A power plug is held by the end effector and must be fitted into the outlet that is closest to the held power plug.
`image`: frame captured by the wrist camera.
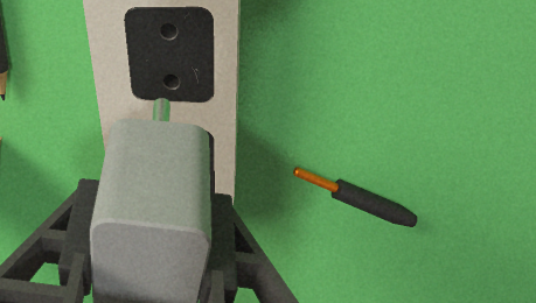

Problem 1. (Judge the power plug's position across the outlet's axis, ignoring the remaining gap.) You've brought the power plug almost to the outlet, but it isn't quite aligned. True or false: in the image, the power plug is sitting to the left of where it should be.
False
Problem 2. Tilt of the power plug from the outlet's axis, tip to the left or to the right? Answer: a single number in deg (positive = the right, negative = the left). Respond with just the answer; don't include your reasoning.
-8
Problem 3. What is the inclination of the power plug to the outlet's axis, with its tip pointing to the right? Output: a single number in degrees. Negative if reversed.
-8
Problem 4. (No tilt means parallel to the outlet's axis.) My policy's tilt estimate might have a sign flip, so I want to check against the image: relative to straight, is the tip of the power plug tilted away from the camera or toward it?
The tip is tilted toward the camera.
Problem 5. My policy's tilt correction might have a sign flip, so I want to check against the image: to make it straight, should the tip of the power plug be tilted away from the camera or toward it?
The tip should be tilted away from the camera.
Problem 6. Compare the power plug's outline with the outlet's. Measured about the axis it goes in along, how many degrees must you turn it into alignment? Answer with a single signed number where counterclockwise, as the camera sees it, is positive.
+8 degrees
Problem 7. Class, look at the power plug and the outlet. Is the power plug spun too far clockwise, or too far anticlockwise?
clockwise
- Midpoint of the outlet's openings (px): (169, 57)
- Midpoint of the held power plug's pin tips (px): (159, 130)
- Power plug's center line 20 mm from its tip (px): (154, 189)
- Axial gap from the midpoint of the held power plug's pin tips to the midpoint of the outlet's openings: 39.4 mm
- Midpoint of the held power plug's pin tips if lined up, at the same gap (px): (146, 126)
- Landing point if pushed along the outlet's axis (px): (180, 60)
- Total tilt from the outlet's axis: 10°
